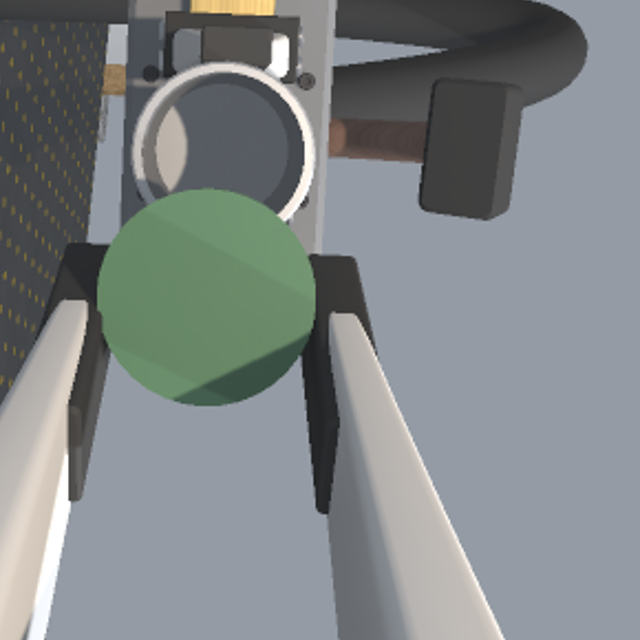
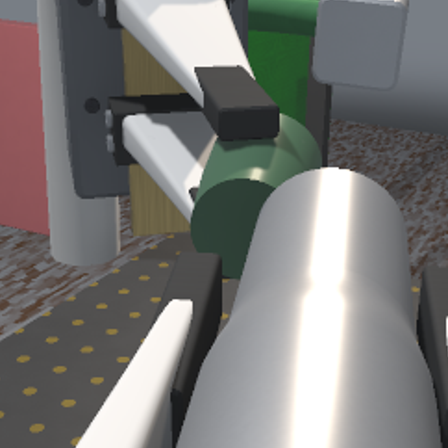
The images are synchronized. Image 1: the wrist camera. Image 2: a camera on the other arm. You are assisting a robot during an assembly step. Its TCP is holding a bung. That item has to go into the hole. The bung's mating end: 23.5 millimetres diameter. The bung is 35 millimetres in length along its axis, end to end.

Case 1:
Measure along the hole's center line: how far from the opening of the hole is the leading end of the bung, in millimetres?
0.8 mm

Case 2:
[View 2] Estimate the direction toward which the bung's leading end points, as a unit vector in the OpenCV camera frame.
[-0.06, 0.39, -0.92]

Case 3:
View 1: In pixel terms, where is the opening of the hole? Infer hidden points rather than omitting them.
(223, 154)

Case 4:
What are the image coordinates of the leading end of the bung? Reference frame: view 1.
(216, 260)

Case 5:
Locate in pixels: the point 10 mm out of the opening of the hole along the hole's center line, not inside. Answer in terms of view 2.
(333, 214)

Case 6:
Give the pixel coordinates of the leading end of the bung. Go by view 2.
(245, 230)

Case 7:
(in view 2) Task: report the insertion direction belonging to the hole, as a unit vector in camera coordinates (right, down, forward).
[-0.06, 0.42, -0.90]

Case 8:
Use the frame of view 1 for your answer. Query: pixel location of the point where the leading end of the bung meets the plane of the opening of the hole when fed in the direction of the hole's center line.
(216, 259)

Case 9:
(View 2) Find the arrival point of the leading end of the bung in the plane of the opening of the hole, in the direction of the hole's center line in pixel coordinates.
(244, 232)

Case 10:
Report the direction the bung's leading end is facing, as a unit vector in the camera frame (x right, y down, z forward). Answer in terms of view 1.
[0.04, -0.07, 1.00]

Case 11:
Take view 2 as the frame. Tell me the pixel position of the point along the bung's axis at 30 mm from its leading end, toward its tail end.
(263, 174)

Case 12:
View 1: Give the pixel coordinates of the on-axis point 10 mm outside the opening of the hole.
(223, 155)

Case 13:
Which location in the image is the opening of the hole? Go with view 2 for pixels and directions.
(331, 237)

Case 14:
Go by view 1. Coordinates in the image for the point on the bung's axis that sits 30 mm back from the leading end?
(207, 291)

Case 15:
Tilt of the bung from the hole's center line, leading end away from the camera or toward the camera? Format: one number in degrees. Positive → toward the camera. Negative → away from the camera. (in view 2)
2

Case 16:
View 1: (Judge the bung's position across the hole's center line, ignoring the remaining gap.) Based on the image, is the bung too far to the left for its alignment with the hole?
Yes

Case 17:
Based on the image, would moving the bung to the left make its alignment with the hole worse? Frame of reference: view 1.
Yes
